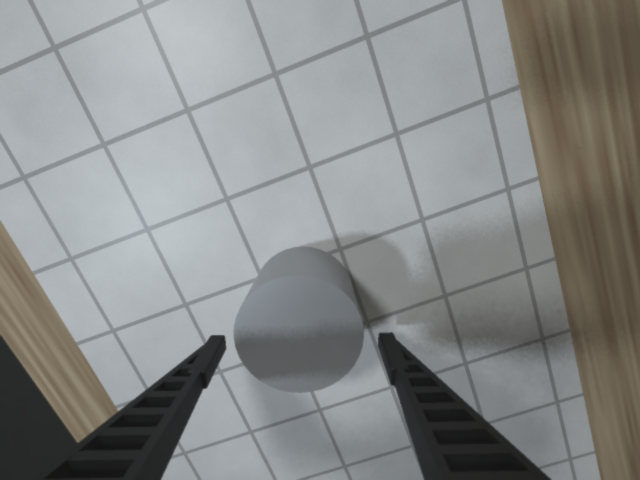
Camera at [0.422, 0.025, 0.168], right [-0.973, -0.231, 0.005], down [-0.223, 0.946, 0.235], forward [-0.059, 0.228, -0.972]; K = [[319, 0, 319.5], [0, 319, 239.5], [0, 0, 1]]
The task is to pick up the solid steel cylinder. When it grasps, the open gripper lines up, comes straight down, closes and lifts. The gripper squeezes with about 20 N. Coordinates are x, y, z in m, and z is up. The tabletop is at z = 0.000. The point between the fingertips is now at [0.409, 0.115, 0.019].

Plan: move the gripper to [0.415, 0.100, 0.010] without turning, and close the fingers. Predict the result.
It's held firmly, and lifts cleanly.

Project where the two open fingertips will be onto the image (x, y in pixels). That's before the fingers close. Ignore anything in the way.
[224, 307] and [371, 304]

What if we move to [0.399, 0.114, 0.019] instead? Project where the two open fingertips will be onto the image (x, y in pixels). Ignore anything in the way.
[245, 345] and [397, 343]

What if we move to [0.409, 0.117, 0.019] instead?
[225, 345] and [376, 343]

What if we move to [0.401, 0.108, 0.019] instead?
[244, 334] and [397, 331]

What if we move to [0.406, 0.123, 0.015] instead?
[231, 353] and [378, 350]
